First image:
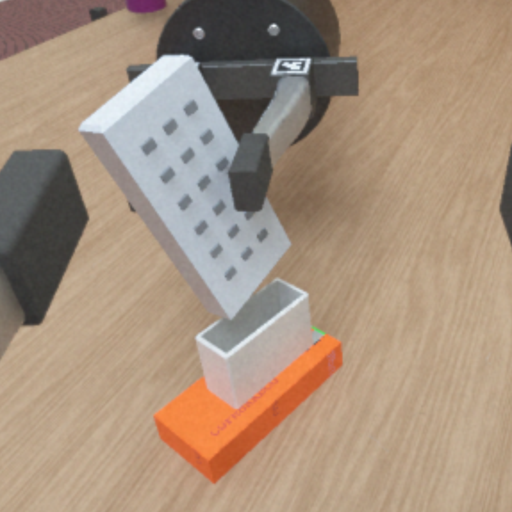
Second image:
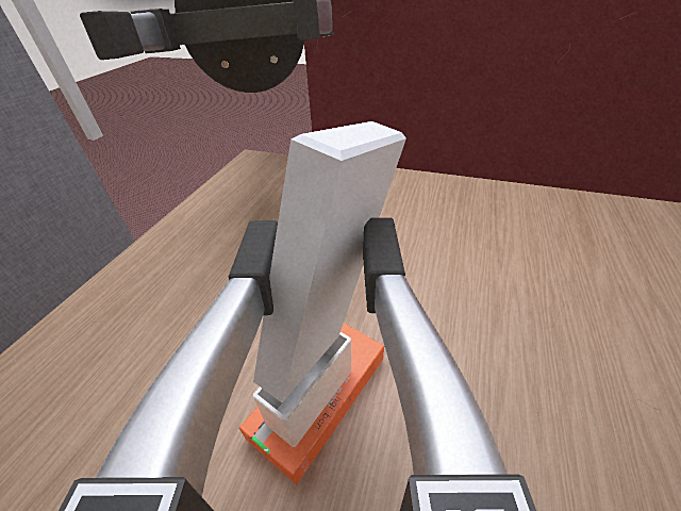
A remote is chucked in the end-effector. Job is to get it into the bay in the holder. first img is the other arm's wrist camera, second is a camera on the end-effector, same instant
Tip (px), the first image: [252, 279]
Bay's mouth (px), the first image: [253, 314]
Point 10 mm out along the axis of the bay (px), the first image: [250, 295]
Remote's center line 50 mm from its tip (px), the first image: [194, 186]
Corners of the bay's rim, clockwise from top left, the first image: [199, 336], [277, 280], [303, 294], [226, 353]
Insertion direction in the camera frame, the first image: [0.06, 0.84, 0.53]
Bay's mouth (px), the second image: [305, 364]
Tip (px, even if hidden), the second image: [299, 358]
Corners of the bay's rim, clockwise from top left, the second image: [321, 323], [347, 339], [284, 416], [257, 394]
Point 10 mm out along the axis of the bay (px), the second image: [302, 352]
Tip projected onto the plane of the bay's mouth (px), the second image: [303, 376]
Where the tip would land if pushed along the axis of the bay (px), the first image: [256, 305]
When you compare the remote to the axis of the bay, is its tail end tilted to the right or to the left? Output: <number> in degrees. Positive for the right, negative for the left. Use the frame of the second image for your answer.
17
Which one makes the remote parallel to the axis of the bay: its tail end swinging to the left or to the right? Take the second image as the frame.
Left
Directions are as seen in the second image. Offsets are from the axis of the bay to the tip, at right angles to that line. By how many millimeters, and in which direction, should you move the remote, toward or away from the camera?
5.1 mm away from the camera
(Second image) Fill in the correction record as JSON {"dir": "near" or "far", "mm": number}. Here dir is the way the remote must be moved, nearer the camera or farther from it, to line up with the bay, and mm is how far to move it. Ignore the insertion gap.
{"dir": "far", "mm": 5.1}
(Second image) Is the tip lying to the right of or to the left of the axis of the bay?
Left
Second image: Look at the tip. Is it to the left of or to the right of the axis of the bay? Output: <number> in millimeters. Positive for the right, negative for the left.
-1.6
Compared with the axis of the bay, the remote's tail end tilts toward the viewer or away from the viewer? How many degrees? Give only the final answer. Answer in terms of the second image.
Away, 4°
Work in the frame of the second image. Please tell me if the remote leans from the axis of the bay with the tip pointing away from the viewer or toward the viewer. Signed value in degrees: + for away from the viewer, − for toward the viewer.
-4
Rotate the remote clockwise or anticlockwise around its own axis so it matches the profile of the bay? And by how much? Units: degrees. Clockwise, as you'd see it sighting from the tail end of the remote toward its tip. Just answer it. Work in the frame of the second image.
Clockwise, 5°
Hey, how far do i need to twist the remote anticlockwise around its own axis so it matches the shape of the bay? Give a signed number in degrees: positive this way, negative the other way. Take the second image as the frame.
-5
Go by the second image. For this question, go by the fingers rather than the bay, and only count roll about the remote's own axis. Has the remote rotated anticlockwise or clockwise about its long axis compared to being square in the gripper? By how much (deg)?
Clockwise, 30°
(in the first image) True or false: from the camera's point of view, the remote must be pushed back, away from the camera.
False
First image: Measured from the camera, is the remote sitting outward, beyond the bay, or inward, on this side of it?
Outward
